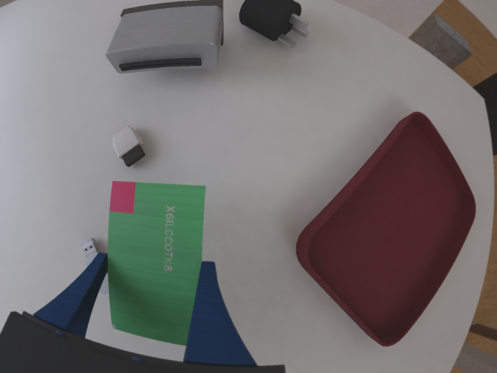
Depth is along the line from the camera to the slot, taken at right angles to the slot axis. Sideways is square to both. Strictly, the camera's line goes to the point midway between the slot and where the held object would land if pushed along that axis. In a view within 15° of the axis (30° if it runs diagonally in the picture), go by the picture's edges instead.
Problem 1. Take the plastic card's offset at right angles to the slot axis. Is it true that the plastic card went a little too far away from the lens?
No
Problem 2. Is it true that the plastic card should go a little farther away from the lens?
Yes
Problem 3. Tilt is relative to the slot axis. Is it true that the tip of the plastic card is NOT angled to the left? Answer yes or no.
yes
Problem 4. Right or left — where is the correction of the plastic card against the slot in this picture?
Left
